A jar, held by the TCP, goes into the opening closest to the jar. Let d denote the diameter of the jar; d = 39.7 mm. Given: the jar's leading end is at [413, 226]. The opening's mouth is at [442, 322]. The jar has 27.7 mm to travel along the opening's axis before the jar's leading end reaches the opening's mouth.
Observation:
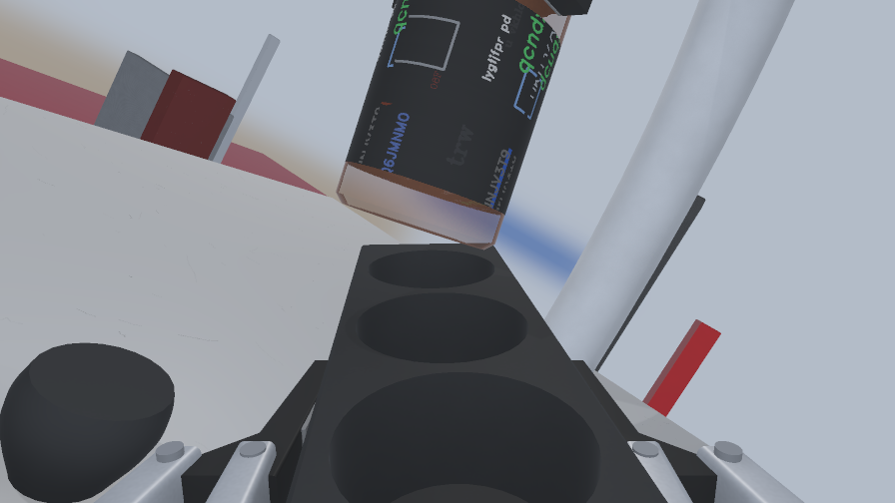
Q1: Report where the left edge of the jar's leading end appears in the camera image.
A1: [342, 203]
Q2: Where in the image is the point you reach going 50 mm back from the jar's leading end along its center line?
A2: [479, 25]
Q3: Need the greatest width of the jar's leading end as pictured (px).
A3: 150 px
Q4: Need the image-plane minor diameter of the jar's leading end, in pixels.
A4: 4 px
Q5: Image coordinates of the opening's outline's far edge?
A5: [440, 292]
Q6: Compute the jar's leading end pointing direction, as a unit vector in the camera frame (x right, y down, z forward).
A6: [-0.31, 0.95, 0.04]
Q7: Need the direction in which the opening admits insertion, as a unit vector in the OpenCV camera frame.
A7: [-0.01, 0.96, 0.27]
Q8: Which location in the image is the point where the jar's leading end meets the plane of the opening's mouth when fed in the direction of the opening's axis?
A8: [415, 332]
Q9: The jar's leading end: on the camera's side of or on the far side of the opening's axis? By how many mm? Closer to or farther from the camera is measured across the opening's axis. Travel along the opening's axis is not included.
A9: Camera's side, 6.3 mm
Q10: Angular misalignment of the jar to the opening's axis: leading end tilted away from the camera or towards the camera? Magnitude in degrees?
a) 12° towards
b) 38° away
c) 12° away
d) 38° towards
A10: a
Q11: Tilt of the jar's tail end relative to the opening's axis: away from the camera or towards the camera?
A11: Away
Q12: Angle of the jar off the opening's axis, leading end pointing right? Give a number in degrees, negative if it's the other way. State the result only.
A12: -18
